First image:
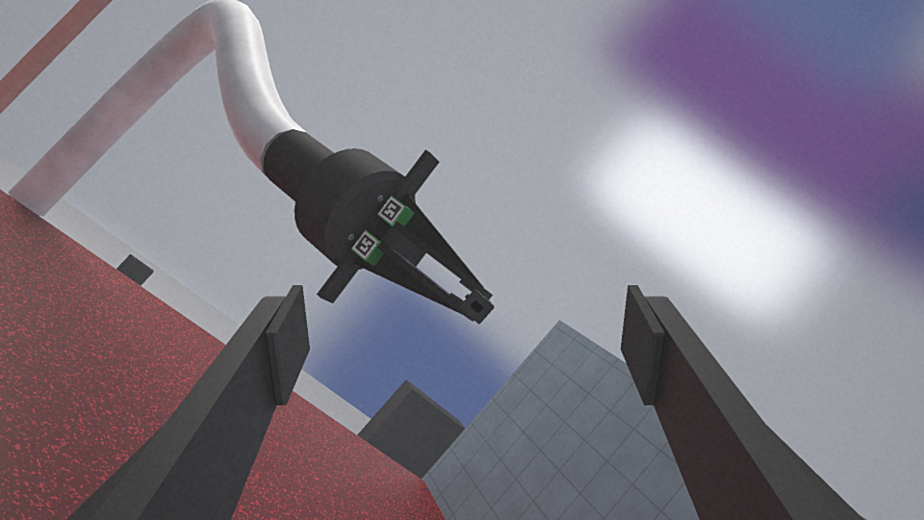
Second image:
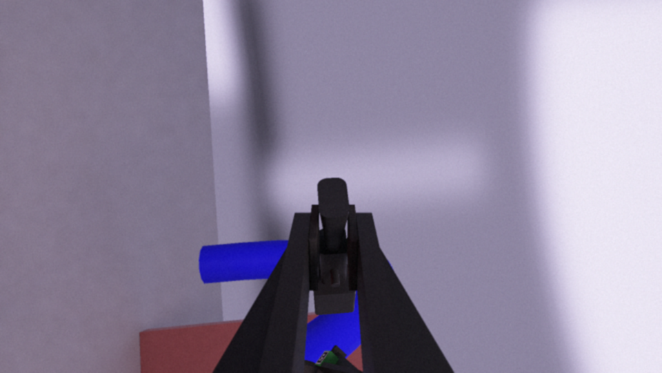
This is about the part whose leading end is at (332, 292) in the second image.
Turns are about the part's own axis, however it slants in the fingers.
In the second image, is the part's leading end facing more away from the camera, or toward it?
away
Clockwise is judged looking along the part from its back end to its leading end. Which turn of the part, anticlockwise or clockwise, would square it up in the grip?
clockwise
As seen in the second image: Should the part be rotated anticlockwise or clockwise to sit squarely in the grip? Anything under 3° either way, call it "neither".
clockwise
